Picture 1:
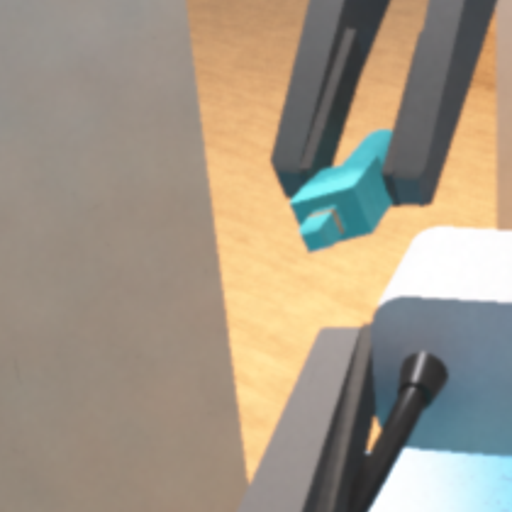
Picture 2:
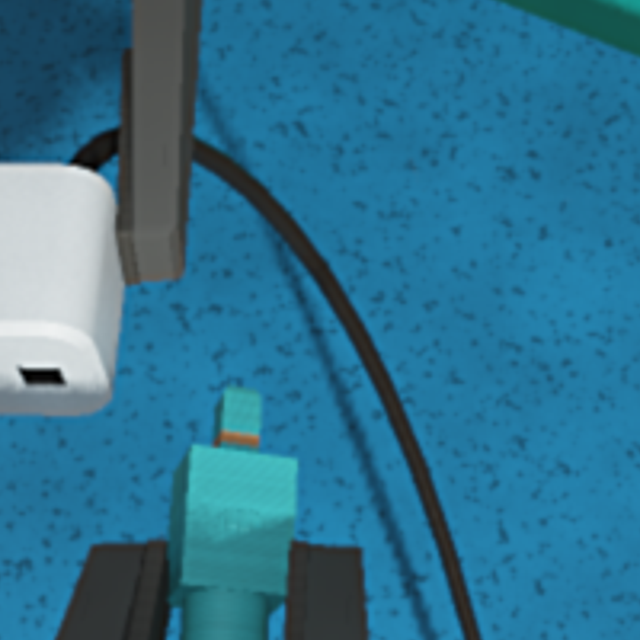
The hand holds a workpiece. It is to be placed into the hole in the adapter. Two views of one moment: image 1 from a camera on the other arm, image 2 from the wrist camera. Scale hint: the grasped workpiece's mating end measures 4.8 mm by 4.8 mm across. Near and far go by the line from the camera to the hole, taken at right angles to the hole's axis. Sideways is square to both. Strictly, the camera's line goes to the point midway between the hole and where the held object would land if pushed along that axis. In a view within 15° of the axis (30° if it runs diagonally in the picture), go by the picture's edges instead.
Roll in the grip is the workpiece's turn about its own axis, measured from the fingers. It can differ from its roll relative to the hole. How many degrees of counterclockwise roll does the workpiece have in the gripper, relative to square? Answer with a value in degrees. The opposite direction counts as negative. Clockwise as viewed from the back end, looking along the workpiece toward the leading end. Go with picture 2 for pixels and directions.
-19
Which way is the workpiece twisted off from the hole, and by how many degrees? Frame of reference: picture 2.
Clockwise, 19°
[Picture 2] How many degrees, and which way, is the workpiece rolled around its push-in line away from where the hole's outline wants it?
19° clockwise.
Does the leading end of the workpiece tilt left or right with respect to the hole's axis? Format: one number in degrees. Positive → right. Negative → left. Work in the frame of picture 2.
0
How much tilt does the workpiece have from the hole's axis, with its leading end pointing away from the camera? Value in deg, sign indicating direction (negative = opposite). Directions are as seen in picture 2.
0
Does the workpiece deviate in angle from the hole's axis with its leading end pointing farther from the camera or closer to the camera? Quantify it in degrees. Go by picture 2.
0 degrees
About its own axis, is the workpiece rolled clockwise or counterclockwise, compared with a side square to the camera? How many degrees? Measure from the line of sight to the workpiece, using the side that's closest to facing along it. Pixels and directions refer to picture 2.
Can't tell exactly from this view: probably between 40 degrees clockwise and 0 degrees. I'd look again from closer, or from another side.
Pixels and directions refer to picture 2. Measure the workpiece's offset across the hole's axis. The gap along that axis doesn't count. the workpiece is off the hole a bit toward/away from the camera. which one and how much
toward, 11 mm
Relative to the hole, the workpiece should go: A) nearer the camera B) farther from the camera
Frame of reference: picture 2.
B
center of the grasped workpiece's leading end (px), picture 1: (313, 241)
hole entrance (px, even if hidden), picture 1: (456, 294)
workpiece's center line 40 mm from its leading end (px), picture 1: (374, 162)
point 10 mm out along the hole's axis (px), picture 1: (467, 268)
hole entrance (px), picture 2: (42, 376)
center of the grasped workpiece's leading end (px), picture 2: (238, 392)
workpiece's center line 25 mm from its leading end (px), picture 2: (227, 586)
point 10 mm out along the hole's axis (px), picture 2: (32, 447)
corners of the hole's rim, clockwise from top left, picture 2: (19, 368), (58, 368), (65, 385), (27, 384)
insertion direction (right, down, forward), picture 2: [0.00, -0.88, 0.47]
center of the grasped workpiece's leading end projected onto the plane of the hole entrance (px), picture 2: (240, 358)
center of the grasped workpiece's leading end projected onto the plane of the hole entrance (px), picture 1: (303, 253)
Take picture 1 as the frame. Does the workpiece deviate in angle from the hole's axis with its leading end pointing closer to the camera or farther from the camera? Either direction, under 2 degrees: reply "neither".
neither
